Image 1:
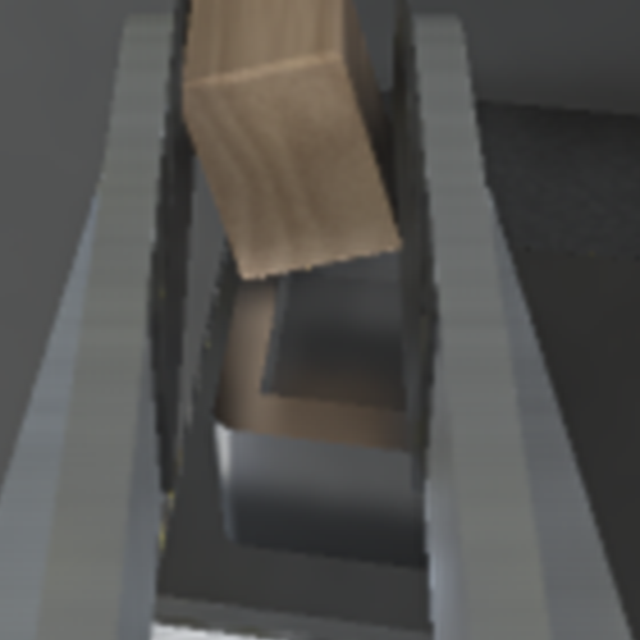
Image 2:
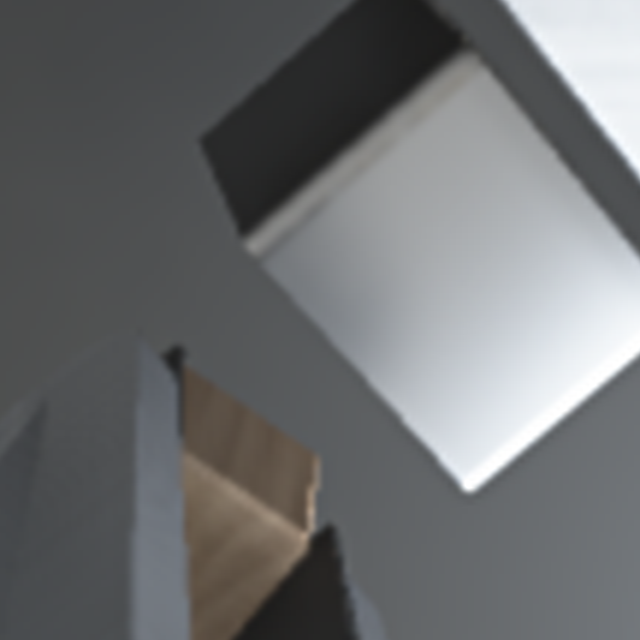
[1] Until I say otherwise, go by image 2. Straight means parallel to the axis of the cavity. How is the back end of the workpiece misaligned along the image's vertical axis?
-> Tilted down
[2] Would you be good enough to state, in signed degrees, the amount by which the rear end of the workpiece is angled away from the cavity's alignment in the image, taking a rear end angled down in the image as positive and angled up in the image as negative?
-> +10.2°
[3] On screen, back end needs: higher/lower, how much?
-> Higher, 10.2°
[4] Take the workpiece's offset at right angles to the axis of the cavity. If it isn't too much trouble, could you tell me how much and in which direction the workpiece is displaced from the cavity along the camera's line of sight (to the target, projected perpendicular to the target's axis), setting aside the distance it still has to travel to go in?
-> 3.5 mm away from the camera
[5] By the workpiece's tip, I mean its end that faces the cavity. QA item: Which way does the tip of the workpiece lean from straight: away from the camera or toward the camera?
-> The tip leans 14.7° toward the camera.
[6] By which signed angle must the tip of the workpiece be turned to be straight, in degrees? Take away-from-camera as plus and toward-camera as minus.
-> +14.7°
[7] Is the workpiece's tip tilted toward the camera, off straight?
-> Yes.
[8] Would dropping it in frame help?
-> No
